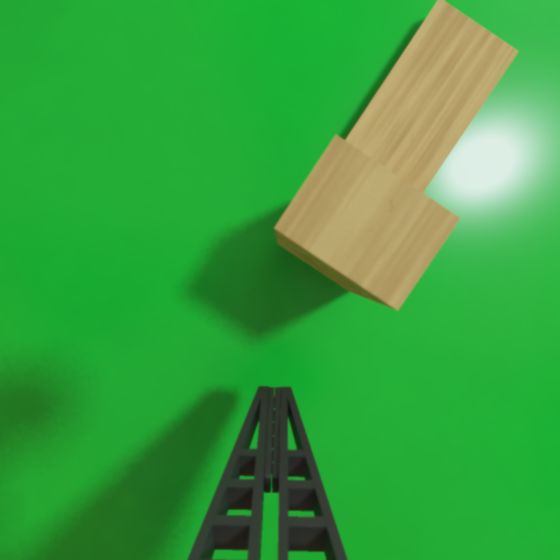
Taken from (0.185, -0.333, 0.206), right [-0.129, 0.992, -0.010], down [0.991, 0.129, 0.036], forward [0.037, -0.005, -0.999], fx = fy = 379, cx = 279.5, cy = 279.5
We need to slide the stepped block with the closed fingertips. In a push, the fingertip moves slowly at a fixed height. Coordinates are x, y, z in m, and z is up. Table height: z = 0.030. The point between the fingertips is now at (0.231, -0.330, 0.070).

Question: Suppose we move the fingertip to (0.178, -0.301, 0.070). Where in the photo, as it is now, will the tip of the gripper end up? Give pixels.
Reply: (375, 258)

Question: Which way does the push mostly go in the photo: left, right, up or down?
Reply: up

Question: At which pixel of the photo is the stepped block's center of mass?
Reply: (370, 191)

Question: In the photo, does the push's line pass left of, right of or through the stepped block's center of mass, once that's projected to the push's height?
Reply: Right of it

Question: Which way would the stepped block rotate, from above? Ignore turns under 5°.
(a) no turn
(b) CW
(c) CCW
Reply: c

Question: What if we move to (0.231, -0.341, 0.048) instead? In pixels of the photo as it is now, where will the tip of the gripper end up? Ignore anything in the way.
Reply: (250, 373)

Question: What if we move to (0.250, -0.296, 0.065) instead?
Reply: (359, 451)

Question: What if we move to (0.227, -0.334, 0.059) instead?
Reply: (266, 373)

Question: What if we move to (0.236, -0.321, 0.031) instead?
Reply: (295, 378)
